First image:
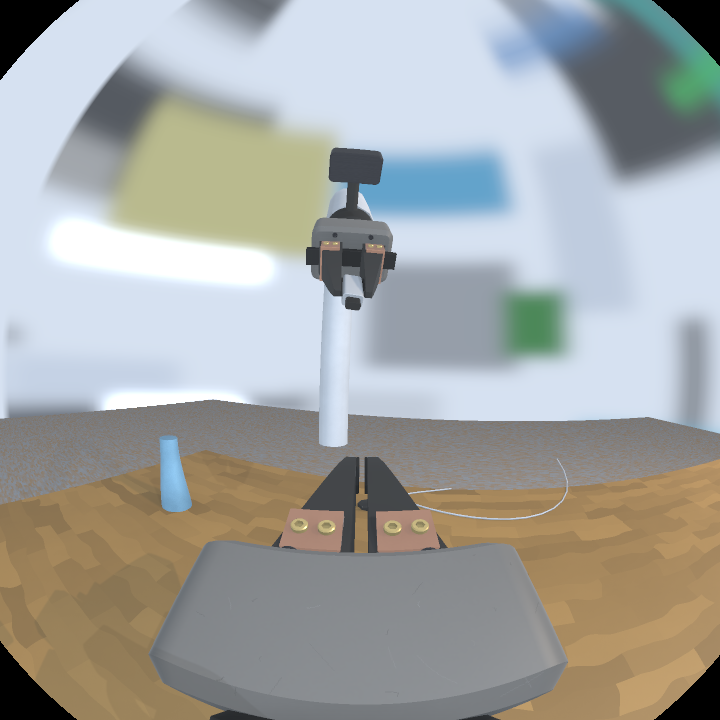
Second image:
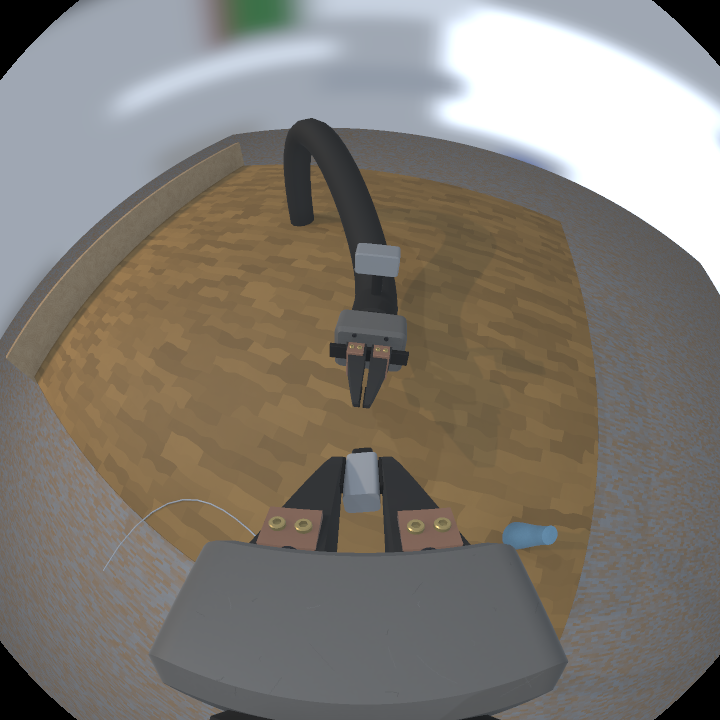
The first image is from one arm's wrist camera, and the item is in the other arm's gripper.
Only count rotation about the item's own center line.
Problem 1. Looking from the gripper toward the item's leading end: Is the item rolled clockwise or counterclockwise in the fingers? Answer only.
Counterclockwise
